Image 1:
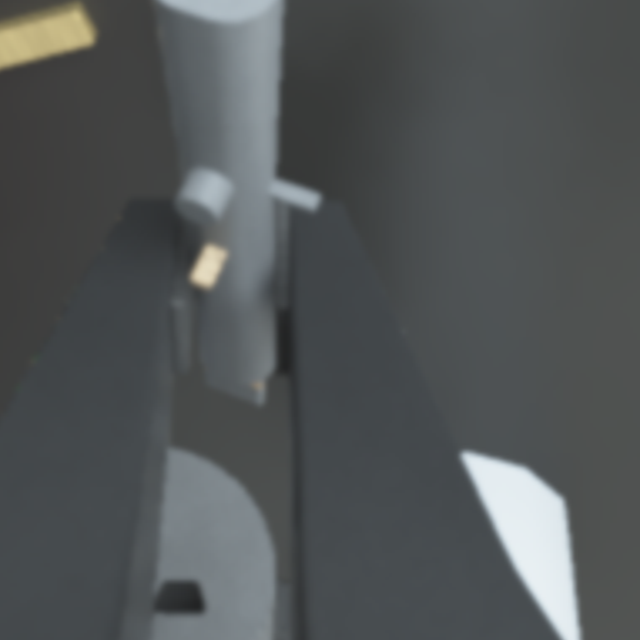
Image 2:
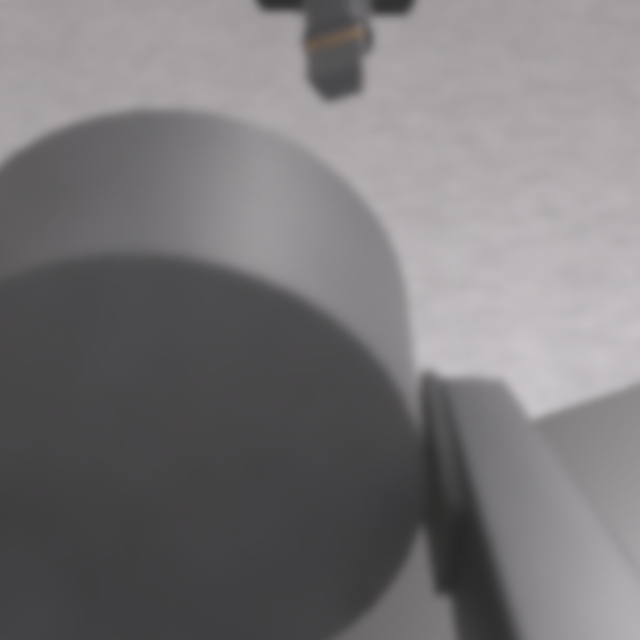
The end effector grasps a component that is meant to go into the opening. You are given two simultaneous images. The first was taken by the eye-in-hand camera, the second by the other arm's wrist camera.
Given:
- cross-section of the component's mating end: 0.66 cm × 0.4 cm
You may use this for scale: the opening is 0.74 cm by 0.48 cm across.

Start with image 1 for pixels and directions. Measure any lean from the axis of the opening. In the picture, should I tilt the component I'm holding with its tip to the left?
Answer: Yes
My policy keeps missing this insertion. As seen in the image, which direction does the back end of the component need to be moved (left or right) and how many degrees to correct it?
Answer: Right, 2 degrees
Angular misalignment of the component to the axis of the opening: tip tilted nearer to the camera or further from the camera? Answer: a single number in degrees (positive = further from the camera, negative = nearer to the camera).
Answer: 10
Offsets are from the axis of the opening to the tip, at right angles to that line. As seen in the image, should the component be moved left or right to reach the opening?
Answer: Left
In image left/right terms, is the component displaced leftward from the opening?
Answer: No
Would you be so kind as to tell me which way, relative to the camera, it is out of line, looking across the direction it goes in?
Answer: Away from the camera
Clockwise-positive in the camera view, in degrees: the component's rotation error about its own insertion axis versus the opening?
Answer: 21°
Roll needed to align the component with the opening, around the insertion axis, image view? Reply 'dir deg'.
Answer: ccw 21
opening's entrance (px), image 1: (179, 597)
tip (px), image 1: (239, 379)
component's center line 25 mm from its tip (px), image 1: (234, 280)
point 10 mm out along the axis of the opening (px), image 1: (176, 567)
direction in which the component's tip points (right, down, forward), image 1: [0.02, 0.50, 0.86]
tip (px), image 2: (339, 84)
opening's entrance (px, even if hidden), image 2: (250, 289)
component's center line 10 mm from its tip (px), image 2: (337, 32)
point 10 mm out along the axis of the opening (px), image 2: (253, 226)
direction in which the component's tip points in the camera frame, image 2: [-0.05, 0.71, -0.70]
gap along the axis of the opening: 49.5 mm
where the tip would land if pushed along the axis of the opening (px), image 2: (350, 343)
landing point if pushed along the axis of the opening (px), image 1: (242, 564)
